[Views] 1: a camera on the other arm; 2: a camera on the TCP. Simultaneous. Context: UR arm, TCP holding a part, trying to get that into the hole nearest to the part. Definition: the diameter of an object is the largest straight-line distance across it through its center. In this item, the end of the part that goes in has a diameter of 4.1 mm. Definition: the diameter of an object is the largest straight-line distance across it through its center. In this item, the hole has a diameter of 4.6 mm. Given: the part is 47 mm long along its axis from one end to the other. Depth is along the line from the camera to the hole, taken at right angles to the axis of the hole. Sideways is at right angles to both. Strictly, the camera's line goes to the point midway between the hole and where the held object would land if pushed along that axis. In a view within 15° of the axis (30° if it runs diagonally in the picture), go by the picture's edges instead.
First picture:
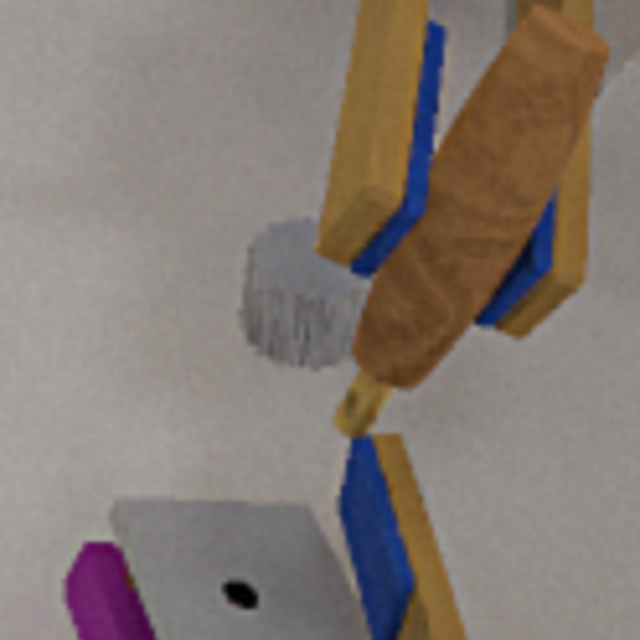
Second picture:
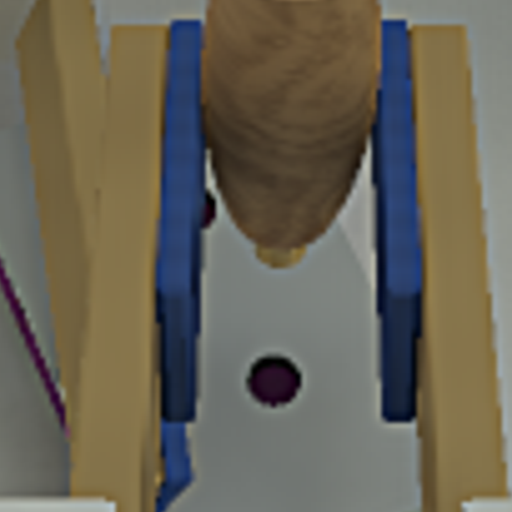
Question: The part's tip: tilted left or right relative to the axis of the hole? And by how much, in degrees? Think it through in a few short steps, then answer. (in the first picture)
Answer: Tip at (349, 425)
30 mm back along its center line: (485, 189)
If it were straight, that would be at (491, 190)
The difference has a component of 6.2 px left
At about 10.81 px/mm, that's 6.2 / 10.81 = 0.6 mm
Its tail end leans asin(0.6 / 30) = 1° that way, so its tip points right
So: right, 1°
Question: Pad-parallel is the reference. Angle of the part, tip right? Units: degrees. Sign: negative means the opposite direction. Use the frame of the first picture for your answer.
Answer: 1
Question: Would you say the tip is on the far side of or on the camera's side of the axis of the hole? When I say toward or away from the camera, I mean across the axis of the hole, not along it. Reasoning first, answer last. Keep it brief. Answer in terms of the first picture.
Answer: The first picture: tip at (349, 425), hole at (240, 594)
The second picture: tip at (279, 244), hole at (273, 380)
Let g be the gap along the axis, d the offset away from the first picture's camera, and s the offset to the right in the first picture
s ≈ 0.0 mm
In the first picture it looks 20.5 mm out along the axis: 0.77 g + 0.64 d = 20.5
In the second picture it looks 10.1 mm out along the axis: 0.3 g - 0.88 d + 0.35 s = 10.1
Solving: g = 28.2 mm, d = -1.9 mm
So: camera's side
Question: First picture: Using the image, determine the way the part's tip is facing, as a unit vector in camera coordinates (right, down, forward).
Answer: [-0.29, 0.74, 0.61]
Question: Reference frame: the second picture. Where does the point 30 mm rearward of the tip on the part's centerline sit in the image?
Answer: (290, 71)
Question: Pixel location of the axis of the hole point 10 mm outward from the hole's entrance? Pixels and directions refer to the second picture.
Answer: (273, 342)
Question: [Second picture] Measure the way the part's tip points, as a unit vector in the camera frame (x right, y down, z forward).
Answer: [-0.03, 0.48, 0.87]
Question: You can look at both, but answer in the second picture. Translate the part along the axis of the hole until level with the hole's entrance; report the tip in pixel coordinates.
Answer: (281, 362)
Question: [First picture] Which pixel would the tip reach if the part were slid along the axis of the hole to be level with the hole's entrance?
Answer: (235, 602)
